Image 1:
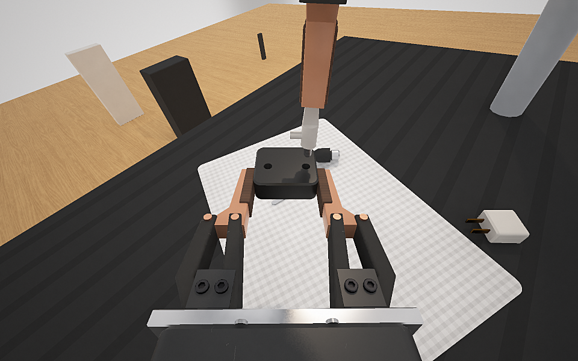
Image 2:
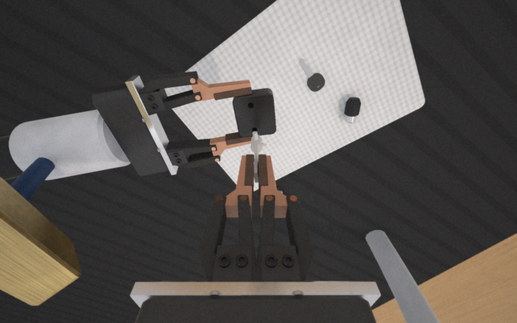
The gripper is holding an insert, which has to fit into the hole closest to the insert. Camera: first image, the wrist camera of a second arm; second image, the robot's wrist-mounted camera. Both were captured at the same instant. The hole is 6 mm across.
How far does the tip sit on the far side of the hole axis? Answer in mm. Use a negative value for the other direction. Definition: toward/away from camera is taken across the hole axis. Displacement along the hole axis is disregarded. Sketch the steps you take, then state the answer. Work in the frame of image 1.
Image 1: tip at (307, 155), hole at (305, 166)
Image 2: tip at (256, 134), hole at (254, 130)
Let g be the gap along the axis, d the offset away from image 1's camera, and s the offset to the right in image 1
s ≈ 0.3 mm
In image 1 it looks 7.5 mm out along the axis: 0.73 g + 0.68 d = 7.5
In image 2 it looks 2.1 mm across the axis (right is positive): 1.0 d + 0.02 s = 2.1
Solving: g = 8.3 mm, d = 2.1 mm
=> 2.1
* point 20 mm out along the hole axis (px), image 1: (308, 143)
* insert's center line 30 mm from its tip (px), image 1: (310, 117)
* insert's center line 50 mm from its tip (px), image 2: (256, 165)
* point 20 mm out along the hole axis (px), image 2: (254, 140)
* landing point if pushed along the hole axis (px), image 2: (256, 130)
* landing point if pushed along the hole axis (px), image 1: (306, 164)
